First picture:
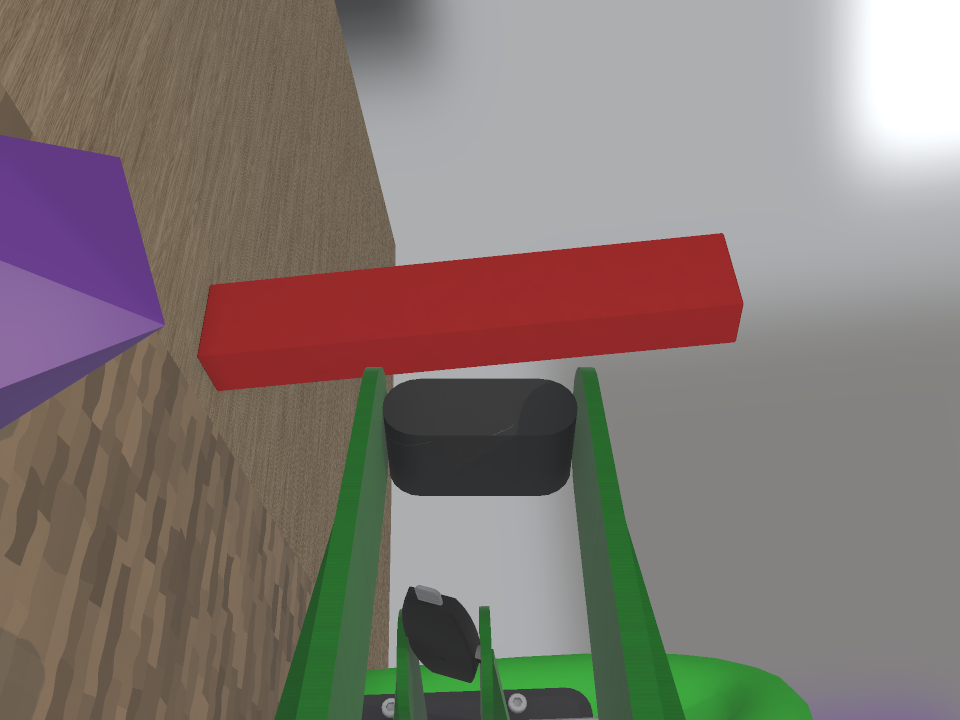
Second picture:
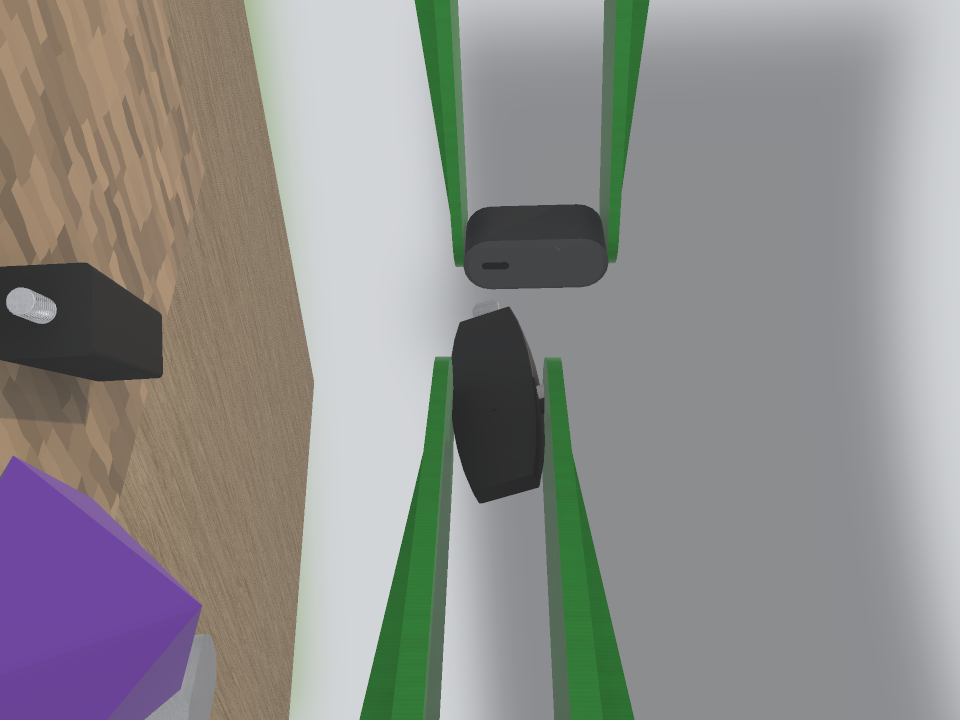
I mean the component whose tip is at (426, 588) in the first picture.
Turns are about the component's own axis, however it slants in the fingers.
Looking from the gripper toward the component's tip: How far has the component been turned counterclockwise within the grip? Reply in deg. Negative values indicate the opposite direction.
+19

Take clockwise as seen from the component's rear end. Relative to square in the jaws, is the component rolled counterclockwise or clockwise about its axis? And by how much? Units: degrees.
19° counterclockwise

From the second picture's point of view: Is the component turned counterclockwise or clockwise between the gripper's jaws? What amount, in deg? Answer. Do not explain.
19° counterclockwise

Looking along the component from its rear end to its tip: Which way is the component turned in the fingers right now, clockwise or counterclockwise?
Counterclockwise
